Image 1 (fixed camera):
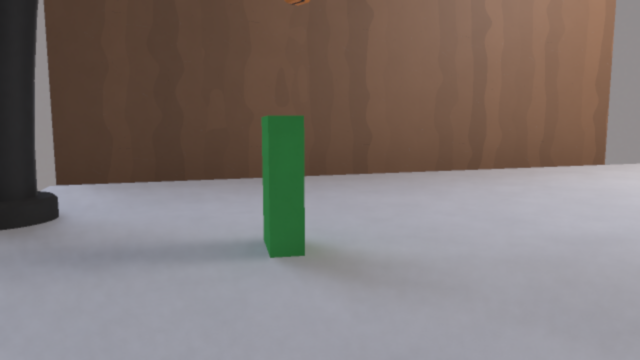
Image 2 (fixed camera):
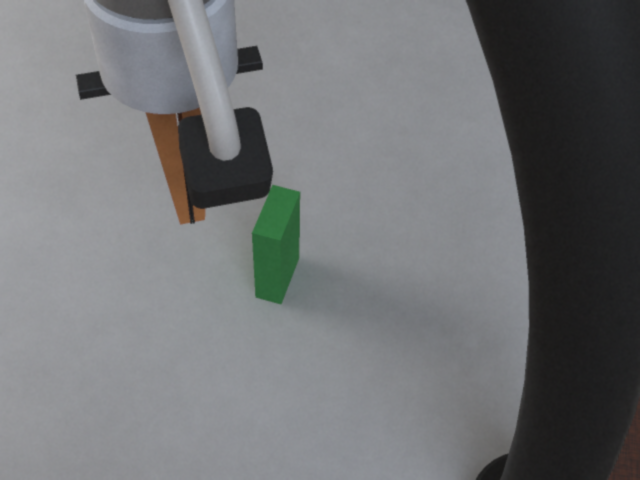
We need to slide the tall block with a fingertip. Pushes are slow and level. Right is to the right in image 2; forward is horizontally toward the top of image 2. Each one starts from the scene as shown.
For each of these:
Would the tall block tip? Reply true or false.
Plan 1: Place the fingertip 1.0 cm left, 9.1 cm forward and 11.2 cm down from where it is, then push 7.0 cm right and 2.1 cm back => true
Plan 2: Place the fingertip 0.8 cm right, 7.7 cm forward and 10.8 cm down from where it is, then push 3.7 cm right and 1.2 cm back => true
